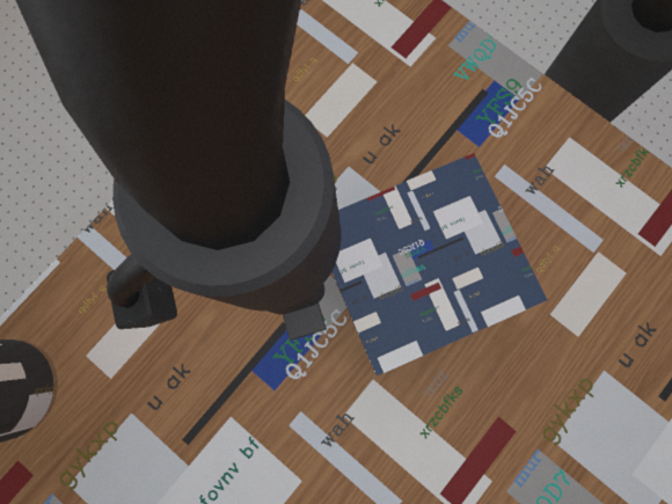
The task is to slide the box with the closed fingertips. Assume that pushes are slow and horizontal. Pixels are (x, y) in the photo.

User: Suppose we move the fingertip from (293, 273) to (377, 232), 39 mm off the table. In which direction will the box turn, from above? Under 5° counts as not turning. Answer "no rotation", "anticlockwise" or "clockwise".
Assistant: clockwise
